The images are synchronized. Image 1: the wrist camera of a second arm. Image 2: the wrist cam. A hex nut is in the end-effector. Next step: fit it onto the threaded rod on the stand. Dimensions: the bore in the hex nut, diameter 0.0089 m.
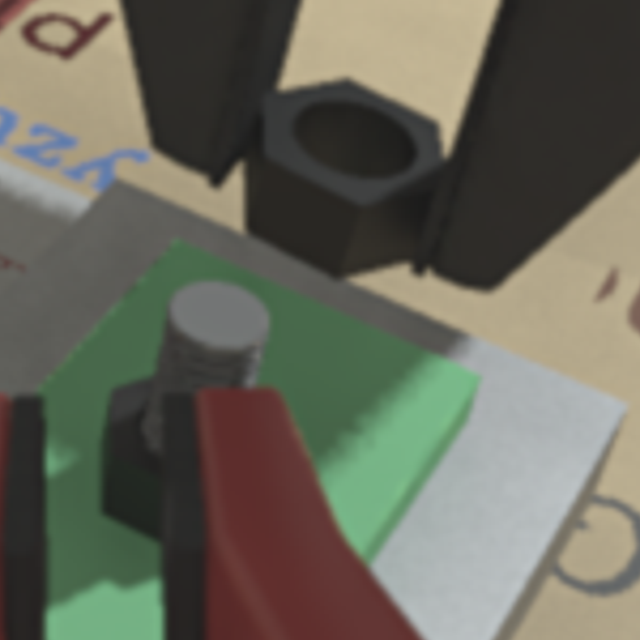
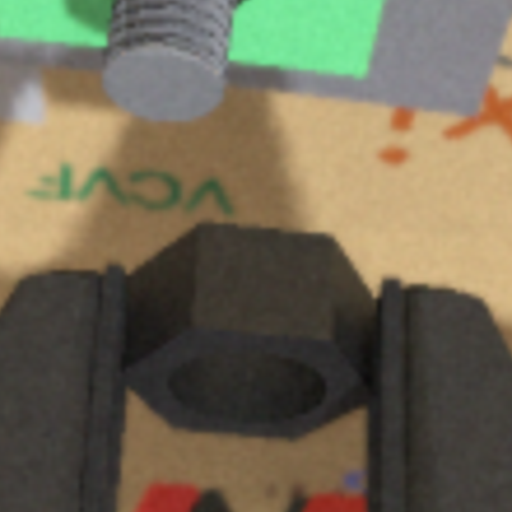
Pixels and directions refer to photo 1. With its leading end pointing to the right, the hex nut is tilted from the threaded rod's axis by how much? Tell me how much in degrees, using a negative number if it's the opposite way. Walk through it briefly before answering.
Leading end at (331, 216)
10 mm back along its center line: (366, 101)
If it were straight, that would be at (358, 100)
The difference has a component of 7.7 px to the right
At about 14.74 px/mm, that's 7.7 / 14.74 = 0.5 mm
Its rear end leans asin(0.5 / 10) = 3° that way, so its leading end points to the left
Final answer: -3
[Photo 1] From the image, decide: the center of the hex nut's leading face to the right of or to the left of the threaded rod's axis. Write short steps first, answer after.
Leading end at (331, 216), threaded rod at (219, 313)
Gap along the axis ≈ 12.9 mm
Pushed straight on, it lands at (297, 353)
Its miss has a component of 85.0 px to the right
Scale that way ≈ 13.53 px/mm
Offset = 85.0 / 13.53 = 6.3 mm
Final answer: Right
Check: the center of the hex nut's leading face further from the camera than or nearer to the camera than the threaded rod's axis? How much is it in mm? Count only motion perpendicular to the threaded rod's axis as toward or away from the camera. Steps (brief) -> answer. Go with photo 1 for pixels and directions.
Photo 1: leading end at (331, 216), threaded rod at (219, 313)
Photo 2: leading end at (252, 283), threaded rod at (162, 88)
Let g be the gap along the axis, d the offset away from photo 1's camera, and s the offset to the right in photo 1
s ≈ 6.3 mm
In photo 1 it looks 8.2 mm out along the axis: 0.77 g + 0.64 d - 0.01 s = 8.2
In photo 2 it looks 10.5 mm out along the axis: 0.81 g - 0.55 d - 0.2 s = 10.5
Solving: g = 12.8 mm, d = -2.5 mm
Final answer: 2.5 mm nearer
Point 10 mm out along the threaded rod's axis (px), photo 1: (242, 208)
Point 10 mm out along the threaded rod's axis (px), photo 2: (143, 224)
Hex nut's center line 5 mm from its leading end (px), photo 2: (248, 359)
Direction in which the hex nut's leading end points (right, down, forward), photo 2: [0.07, -0.89, 0.46]
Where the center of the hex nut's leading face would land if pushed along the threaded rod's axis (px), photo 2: (269, 104)
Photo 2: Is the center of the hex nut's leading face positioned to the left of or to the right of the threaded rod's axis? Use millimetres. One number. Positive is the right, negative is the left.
6.7
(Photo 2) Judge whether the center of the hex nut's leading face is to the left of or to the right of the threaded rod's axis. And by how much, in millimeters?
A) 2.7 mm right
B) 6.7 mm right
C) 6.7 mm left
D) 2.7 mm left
B
